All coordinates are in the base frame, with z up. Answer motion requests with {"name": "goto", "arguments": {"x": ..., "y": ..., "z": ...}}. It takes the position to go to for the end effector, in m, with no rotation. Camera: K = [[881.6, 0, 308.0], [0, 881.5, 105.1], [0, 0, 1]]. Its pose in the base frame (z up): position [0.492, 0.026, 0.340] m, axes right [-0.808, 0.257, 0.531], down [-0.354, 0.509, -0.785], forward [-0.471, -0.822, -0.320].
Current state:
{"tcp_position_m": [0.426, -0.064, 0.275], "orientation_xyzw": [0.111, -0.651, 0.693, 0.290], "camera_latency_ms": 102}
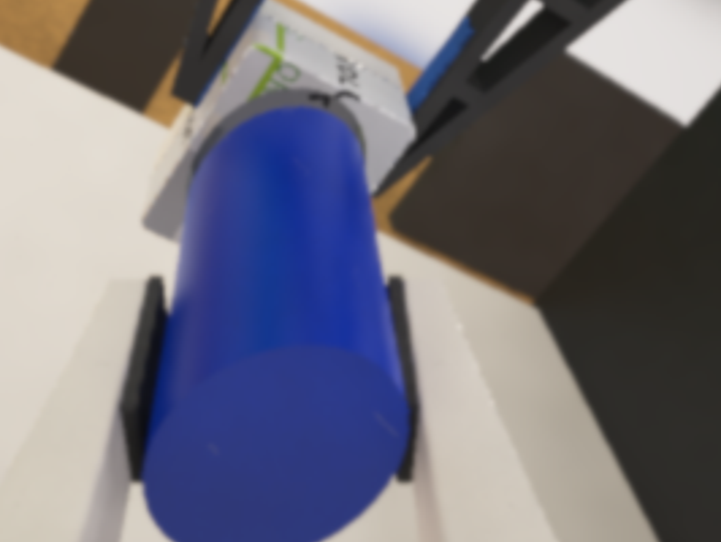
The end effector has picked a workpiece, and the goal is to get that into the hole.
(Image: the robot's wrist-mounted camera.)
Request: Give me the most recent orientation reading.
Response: [0.111, -0.651, 0.693, 0.290]

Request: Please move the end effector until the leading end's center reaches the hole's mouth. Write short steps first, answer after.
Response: Now at [0.426, -0.064, 0.275]
Move by [-0.001, -0.006, 0.000]
x: 0.426 - 0.001 = 0.425
y: -0.064 - 0.006 = -0.070
z: 0.275 + 0.000 = 0.275
Final answer: {"name": "goto", "arguments": {"x": 0.425, "y": -0.070, "z": 0.275}}

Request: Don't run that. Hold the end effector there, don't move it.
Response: {"name": "goto", "arguments": {"x": 0.426, "y": -0.064, "z": 0.275}}
